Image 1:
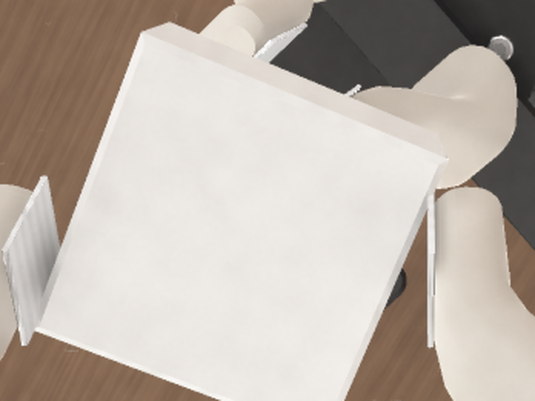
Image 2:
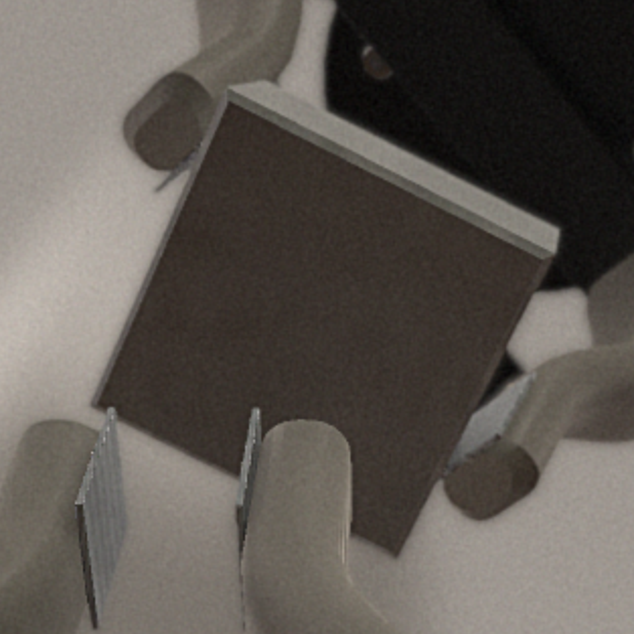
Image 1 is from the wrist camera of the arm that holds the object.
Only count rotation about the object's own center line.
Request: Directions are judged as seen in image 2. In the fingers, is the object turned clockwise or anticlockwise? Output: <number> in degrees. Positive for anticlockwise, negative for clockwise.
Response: 23

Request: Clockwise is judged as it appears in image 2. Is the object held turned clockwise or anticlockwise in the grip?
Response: anticlockwise
